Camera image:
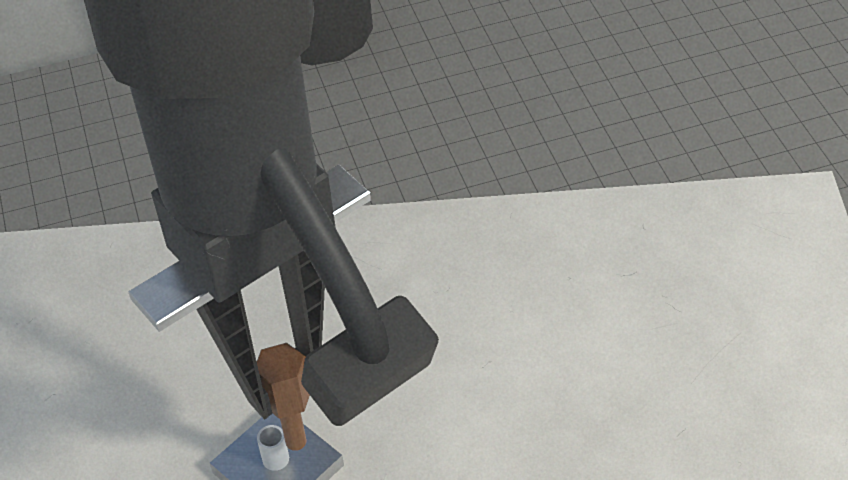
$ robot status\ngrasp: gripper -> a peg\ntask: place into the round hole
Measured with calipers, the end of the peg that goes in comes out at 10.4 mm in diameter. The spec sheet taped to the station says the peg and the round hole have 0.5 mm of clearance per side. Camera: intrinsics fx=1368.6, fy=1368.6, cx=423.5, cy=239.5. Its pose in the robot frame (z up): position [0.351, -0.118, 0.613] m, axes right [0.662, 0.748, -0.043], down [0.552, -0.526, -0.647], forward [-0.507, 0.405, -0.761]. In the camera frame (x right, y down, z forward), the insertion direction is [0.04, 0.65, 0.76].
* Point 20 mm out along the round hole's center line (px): (265, 414)
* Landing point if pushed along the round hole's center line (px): (297, 450)
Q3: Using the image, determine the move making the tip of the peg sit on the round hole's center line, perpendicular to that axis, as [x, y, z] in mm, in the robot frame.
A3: [-15.8, -5.0, 0.0]
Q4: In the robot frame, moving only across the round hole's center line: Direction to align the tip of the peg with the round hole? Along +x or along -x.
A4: -x
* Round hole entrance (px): (270, 436)
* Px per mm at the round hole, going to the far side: 1.7
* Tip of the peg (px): (295, 441)
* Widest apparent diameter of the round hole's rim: 23 px
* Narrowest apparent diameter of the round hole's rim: 19 px
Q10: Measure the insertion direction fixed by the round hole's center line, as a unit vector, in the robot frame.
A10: [0.00, 0.00, -1.00]
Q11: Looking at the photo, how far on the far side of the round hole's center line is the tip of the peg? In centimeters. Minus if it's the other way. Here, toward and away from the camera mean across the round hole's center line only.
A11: -1.2
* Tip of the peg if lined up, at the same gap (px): (268, 427)
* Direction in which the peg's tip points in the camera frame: [0.04, 0.65, 0.76]
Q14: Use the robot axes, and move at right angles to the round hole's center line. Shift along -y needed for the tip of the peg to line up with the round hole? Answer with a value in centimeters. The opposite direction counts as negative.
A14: +0.5
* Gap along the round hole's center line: 0.9 cm
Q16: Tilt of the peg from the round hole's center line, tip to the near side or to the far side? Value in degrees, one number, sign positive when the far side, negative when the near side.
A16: 0
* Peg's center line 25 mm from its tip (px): (289, 413)
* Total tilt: 0°
